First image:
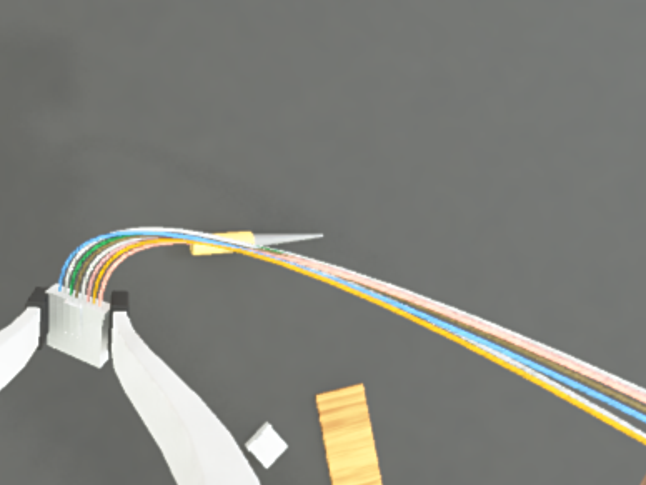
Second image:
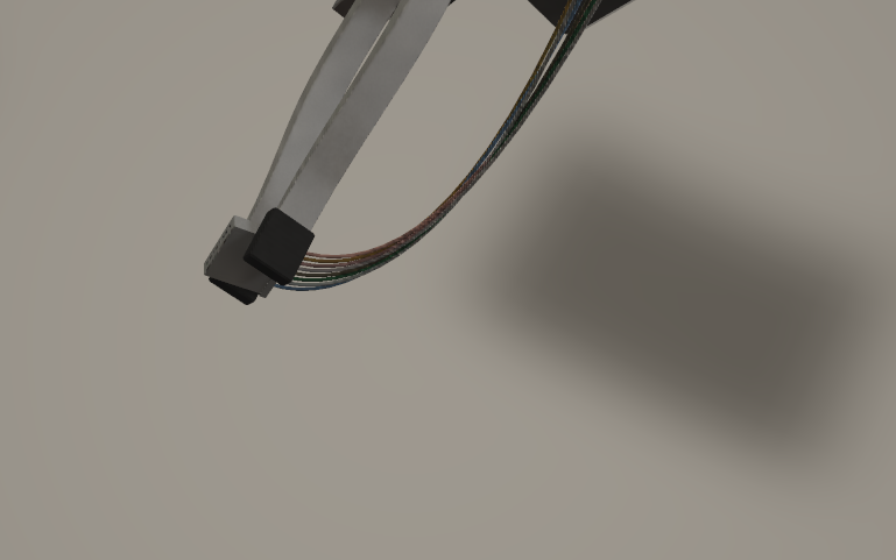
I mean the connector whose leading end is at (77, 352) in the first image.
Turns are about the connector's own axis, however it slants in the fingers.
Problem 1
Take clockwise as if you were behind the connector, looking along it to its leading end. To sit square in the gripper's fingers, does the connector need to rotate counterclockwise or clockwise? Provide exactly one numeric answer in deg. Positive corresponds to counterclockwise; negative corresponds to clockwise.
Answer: 29.4
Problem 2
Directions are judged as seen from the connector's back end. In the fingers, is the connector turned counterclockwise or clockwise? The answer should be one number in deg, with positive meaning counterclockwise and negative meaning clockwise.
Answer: -29.4
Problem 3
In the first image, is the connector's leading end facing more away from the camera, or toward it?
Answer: away
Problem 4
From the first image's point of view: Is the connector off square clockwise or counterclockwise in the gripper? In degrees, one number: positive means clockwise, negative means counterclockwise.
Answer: 29.4
